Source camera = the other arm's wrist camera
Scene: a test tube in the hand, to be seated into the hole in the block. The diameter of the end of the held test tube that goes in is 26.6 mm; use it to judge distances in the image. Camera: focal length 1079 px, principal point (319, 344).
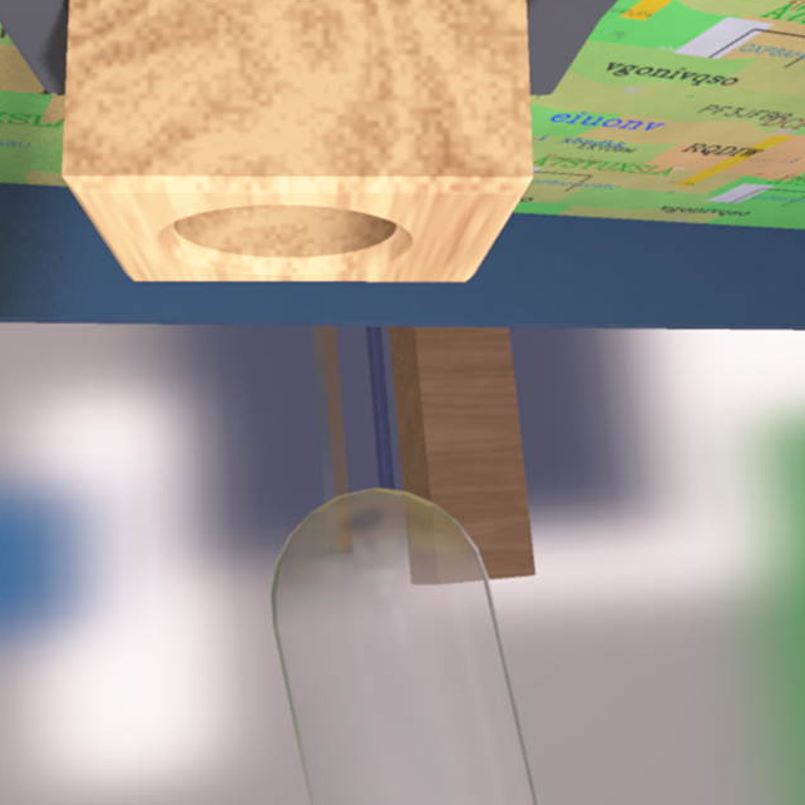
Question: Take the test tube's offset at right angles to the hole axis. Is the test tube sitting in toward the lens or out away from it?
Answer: out
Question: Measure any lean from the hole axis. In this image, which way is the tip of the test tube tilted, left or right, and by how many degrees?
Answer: Left, 12 degrees
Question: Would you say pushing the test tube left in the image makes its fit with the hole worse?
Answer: No
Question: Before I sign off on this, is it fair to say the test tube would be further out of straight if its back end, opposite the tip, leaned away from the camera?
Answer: Yes
